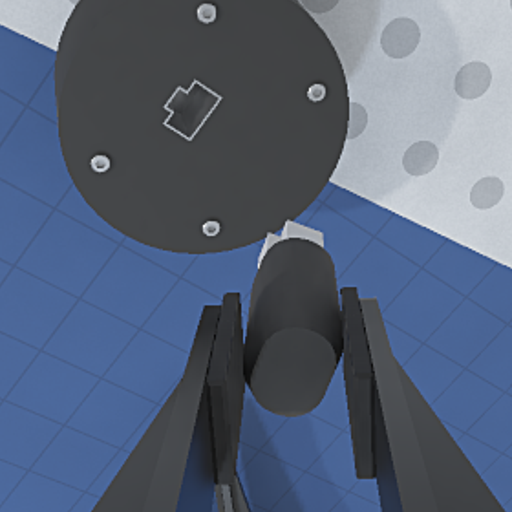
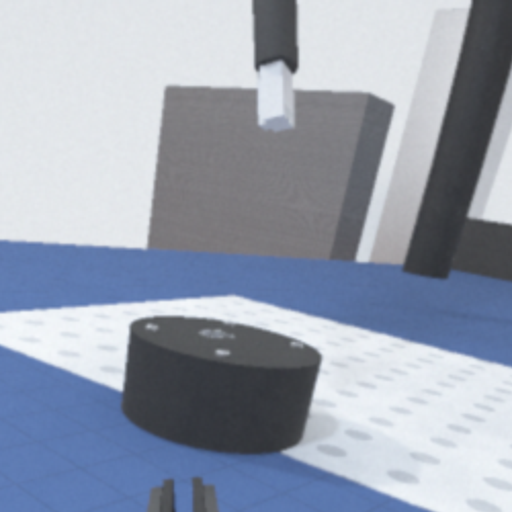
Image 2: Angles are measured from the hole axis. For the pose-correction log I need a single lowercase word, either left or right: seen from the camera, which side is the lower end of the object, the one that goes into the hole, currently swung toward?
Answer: right
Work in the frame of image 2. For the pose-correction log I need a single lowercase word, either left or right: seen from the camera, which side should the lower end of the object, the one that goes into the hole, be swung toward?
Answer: left
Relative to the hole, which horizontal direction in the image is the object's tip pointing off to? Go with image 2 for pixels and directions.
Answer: Right
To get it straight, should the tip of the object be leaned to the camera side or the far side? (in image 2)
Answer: Lean it 14° to the far side.
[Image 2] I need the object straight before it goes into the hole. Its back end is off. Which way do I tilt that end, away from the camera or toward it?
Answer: Toward the camera.
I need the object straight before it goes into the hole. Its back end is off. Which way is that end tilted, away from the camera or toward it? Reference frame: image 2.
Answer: Away from the camera.
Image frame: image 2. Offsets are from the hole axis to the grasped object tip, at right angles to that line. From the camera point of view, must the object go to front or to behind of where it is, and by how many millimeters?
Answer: To behind, 1.4 mm
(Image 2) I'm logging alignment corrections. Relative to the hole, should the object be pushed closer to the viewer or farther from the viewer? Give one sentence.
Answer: It should be pushed farther from the viewer.
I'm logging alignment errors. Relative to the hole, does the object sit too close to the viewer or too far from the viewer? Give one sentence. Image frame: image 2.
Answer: It sits too close to the viewer.
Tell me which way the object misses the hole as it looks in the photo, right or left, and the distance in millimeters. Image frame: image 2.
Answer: Right, 7.9 millimeters
